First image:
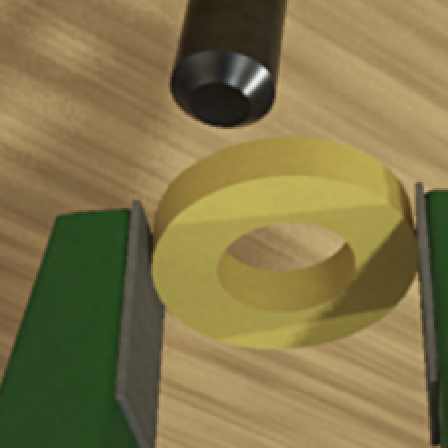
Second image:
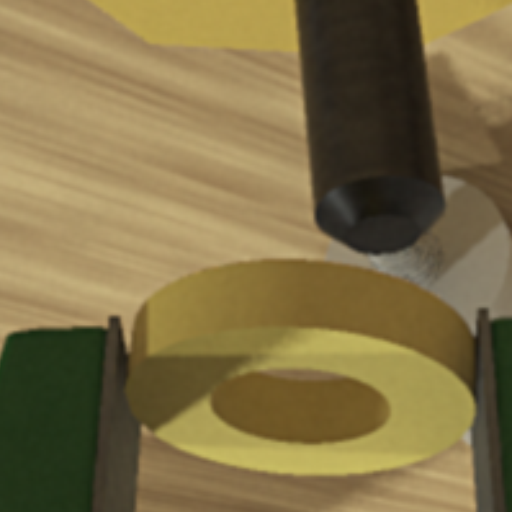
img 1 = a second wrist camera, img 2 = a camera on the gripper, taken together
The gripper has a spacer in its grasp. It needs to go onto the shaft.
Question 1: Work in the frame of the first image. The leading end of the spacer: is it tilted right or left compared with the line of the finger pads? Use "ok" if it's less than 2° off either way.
left

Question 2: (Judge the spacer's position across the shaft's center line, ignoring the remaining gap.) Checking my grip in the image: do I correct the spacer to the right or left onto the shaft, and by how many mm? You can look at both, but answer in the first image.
Left, 7 mm

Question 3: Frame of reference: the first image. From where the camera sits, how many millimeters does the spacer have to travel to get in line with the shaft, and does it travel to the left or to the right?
7 mm, to the left

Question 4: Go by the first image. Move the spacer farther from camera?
No

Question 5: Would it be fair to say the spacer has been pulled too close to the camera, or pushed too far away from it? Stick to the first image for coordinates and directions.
pushed

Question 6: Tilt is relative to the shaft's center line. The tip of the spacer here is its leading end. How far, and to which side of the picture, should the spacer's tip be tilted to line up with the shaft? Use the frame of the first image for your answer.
8° to the right

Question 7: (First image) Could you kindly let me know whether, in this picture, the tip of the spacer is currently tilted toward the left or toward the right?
The tip is tilted toward the left.

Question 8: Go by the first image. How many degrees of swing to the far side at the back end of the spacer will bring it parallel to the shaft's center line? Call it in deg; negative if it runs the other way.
+1
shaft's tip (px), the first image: (220,105)
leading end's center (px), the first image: (284,227)
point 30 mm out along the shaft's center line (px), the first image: (170,383)
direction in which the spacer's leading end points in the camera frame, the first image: [-0.10, -0.72, 0.69]
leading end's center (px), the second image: (305,341)
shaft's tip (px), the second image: (382,235)
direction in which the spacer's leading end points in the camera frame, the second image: [0.03, -0.88, 0.48]
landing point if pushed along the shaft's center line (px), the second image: (293,207)
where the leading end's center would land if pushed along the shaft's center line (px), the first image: (293,143)

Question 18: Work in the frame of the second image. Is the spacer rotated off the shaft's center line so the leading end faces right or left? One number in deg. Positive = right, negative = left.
+8

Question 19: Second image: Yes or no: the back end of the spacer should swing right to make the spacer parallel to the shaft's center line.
yes
